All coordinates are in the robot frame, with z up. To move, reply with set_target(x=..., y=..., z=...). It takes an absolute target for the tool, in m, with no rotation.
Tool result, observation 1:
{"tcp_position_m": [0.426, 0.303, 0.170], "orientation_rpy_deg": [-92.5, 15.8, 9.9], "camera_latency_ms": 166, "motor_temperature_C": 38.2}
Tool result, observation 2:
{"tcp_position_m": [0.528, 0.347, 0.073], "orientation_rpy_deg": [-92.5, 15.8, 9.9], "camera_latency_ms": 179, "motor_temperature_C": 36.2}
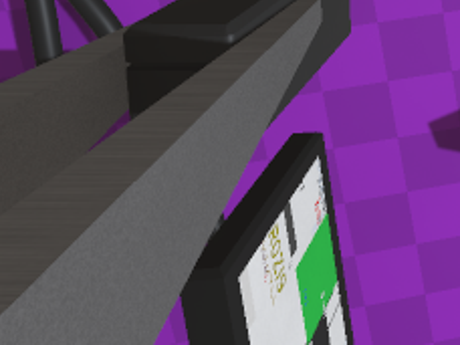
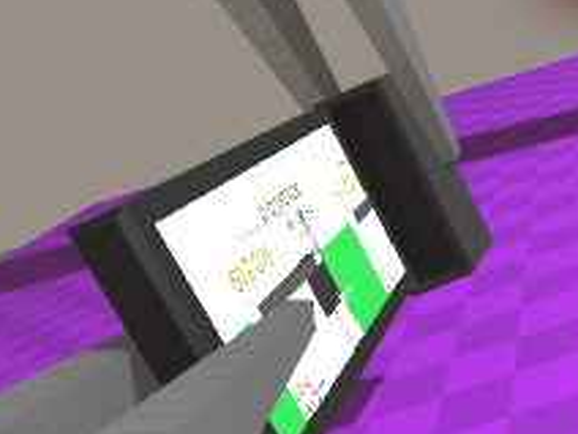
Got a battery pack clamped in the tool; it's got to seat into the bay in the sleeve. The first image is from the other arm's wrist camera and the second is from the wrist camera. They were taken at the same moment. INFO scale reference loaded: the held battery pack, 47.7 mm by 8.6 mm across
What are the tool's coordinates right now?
[0.528, 0.347, 0.073]
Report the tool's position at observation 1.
[0.426, 0.303, 0.170]
